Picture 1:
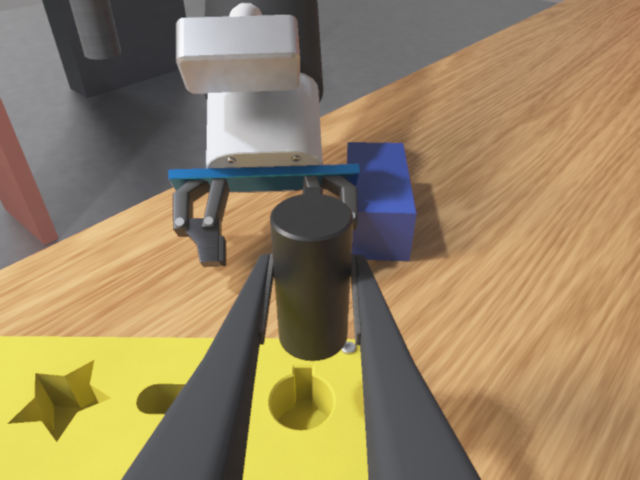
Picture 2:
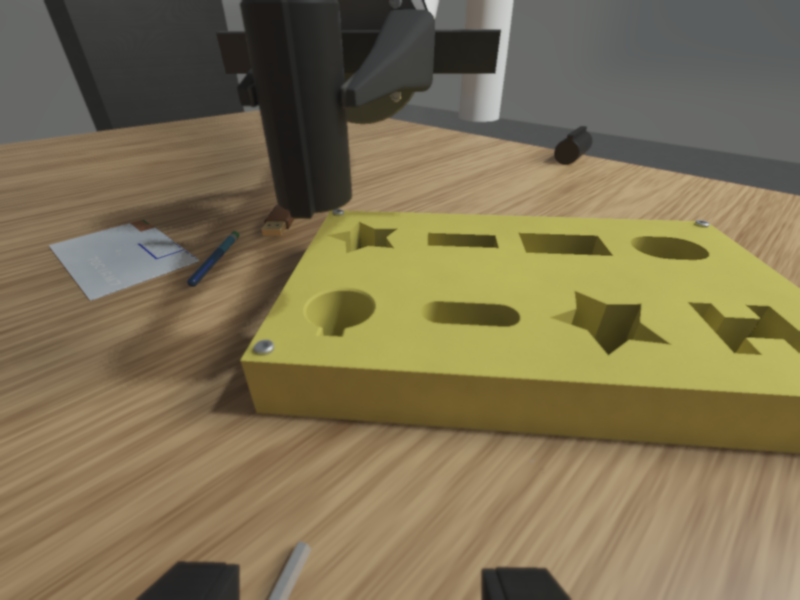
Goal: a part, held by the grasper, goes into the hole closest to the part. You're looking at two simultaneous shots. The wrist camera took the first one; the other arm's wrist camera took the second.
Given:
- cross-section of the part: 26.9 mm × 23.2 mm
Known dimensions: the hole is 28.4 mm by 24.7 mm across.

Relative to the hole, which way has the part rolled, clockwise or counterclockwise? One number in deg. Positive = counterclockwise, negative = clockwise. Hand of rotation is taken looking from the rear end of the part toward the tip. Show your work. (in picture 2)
Across its tip, its midline runs from x=281, y=198 to x=349, y=200
Matched to the hole, that would run from x=281, y=198 to x=349, y=200
So it's rolled about 0°
Answer: 0

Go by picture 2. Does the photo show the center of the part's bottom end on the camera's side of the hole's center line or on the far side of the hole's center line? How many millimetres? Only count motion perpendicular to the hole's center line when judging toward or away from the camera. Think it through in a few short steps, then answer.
Picture 2: tip at x=315, y=199, hole at x=339, y=306
Picture 1: tip at x=313, y=335, hole at x=301, y=399
Let g be the gap along the axis, d the offset away from picture 2's camera, and s the offset to the right in picture 2
s ≈ -4.1 mm
In picture 2 it looks 33.9 mm out along the axis: 0.82 g + 0.57 d + 0.01 s = 33.9
In picture 1 it looks 20.5 mm out along the axis: 0.56 g - 0.81 d - 0.17 s = 20.5
Solving: g = 39.4 mm, d = 2.8 mm
Answer: far side, 2.8 mm

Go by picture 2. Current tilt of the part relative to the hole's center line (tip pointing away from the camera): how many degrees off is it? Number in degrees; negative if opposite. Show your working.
If it were straight, the part would be seen about 70° from end-on
It's seen about 69° from end-on
Its rear end leans 70 - 69 = 1° towards the camera, so its tip points away from the camera
Answer: 1

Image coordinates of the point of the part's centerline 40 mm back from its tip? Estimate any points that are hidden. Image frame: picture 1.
x=311, y=240

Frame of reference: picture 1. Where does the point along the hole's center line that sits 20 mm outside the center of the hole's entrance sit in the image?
x=300, y=367

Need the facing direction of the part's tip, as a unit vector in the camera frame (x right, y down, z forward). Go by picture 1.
[0.00, 0.80, 0.60]

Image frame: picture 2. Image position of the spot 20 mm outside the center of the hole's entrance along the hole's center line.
x=334, y=258

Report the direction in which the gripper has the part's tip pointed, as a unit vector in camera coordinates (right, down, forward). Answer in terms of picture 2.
[0.01, 0.81, 0.59]

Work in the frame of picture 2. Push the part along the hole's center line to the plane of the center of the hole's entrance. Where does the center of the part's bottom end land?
x=328, y=303

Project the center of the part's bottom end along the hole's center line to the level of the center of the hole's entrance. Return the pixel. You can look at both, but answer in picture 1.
x=313, y=403

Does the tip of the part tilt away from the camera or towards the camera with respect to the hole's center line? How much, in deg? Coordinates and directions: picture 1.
towards, 1°
